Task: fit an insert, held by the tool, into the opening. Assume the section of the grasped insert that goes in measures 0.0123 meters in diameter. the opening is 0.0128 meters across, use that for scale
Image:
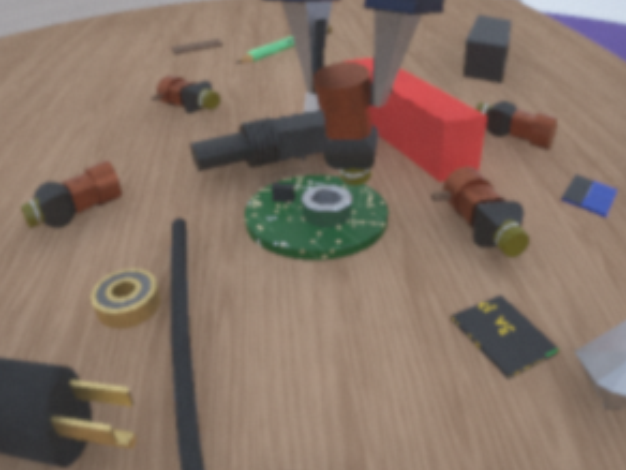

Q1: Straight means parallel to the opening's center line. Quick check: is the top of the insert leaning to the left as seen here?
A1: Yes.

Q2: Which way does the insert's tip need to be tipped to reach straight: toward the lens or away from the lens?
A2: Toward the lens, by 10°.

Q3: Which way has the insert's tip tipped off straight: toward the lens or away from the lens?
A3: Away from the lens, by 10°.
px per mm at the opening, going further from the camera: 1.2
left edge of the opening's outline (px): x=311, y=196
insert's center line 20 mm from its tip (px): x=350, y=135
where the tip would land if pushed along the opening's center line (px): x=356, y=196
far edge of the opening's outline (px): x=327, y=189
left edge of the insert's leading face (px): x=341, y=177
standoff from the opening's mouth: 9.2 mm
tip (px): x=356, y=176
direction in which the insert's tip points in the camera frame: [0.19, 0.57, 0.80]
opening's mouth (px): x=326, y=196
